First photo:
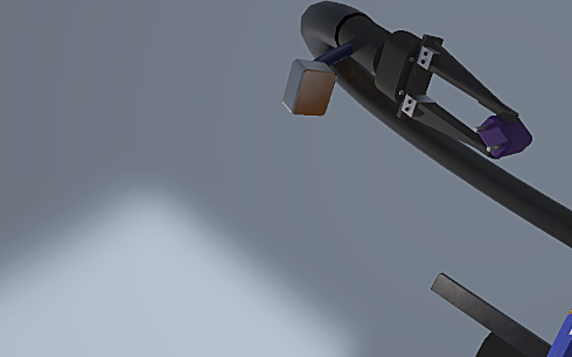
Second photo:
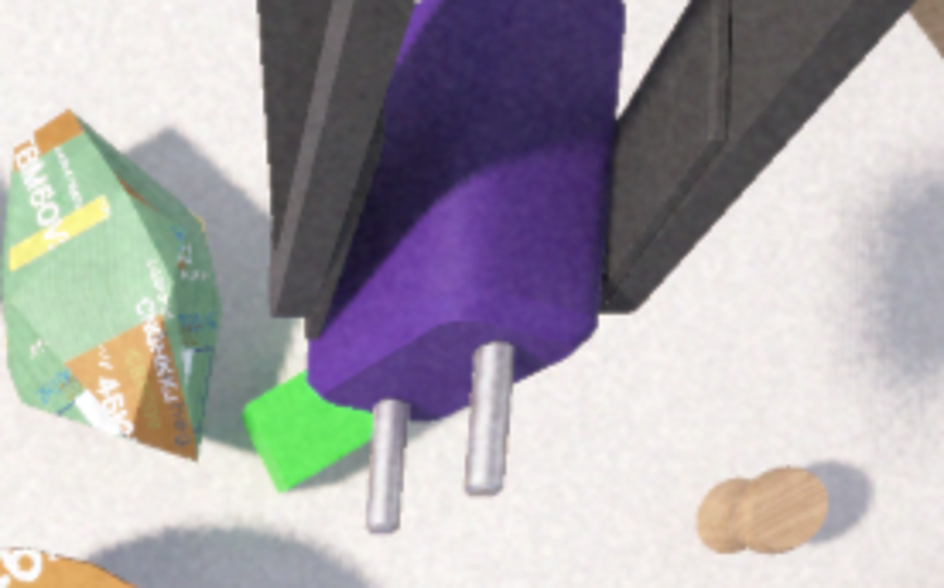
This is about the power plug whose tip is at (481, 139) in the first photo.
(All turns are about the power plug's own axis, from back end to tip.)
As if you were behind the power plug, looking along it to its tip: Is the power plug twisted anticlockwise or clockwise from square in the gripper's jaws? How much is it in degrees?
Anticlockwise, 23 degrees

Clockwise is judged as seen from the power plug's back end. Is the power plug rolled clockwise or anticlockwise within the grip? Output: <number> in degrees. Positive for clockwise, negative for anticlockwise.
-23

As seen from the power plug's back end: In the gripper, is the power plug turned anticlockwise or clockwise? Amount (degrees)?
Anticlockwise, 23 degrees

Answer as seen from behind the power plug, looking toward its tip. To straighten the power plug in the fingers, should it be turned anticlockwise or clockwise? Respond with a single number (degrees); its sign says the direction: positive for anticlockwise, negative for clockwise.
-23

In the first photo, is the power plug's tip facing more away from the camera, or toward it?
Toward
